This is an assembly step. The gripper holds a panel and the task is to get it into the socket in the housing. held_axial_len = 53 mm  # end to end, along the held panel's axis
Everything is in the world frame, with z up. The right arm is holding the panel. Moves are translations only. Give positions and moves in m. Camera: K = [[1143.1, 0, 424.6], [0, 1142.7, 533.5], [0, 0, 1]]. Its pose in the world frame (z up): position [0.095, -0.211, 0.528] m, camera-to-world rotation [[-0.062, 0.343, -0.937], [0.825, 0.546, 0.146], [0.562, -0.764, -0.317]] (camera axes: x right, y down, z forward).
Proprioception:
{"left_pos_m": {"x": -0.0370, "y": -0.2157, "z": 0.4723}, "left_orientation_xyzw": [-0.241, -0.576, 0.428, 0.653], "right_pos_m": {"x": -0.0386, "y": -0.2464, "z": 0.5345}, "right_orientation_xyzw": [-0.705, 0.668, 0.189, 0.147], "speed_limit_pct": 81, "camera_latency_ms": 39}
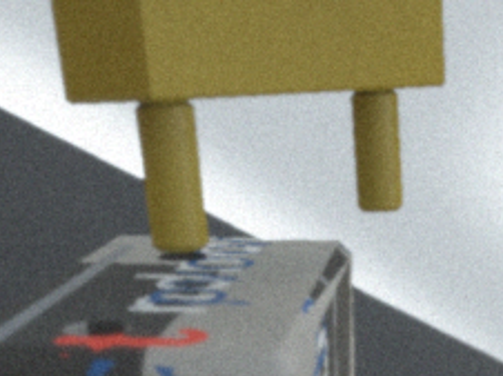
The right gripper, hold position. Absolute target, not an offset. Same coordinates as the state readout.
{"x": -0.0386, "y": -0.2464, "z": 0.5345}
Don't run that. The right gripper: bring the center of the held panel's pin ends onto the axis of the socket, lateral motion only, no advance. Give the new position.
{"x": -0.0282, "y": -0.2580, "z": 0.5260}
